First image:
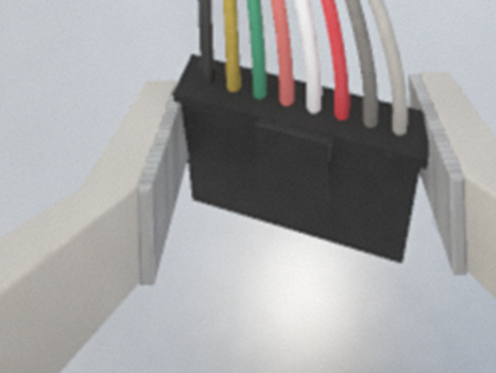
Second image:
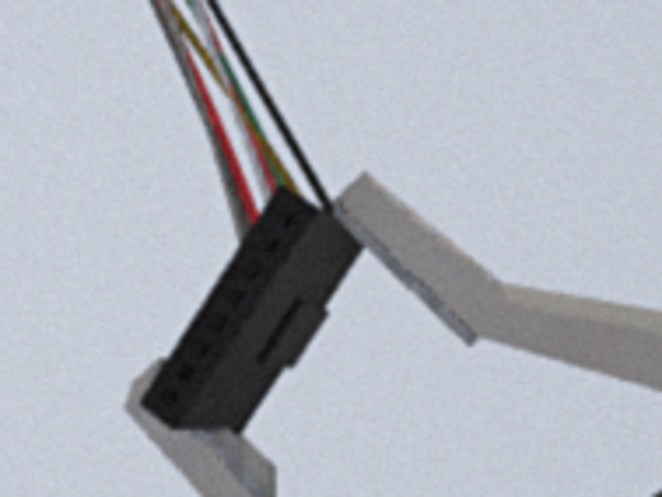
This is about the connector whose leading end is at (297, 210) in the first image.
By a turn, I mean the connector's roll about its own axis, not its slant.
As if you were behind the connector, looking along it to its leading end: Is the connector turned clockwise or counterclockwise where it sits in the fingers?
Clockwise
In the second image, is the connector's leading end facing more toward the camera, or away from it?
Toward
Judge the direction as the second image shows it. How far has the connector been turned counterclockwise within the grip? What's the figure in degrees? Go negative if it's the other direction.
15.9
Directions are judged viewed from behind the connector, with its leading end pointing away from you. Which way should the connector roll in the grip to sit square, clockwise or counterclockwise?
Counterclockwise
